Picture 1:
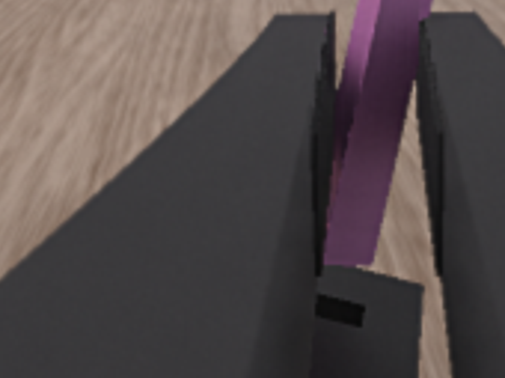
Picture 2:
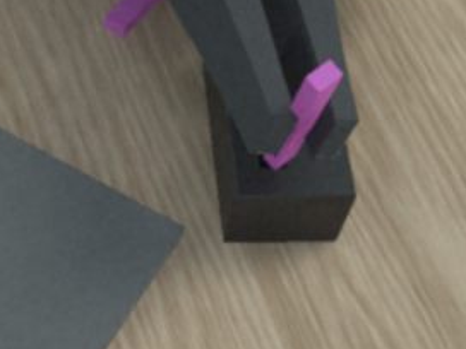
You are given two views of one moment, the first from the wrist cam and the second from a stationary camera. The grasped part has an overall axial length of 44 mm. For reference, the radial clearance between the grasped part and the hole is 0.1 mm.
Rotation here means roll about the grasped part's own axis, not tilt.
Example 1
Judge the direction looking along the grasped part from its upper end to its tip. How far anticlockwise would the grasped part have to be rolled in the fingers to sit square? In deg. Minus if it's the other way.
-34
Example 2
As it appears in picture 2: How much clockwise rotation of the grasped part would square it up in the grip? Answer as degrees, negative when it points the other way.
+34
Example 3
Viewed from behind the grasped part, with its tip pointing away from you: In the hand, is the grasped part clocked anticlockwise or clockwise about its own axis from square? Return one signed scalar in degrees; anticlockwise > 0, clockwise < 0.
+34
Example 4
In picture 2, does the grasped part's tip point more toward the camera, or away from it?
Away
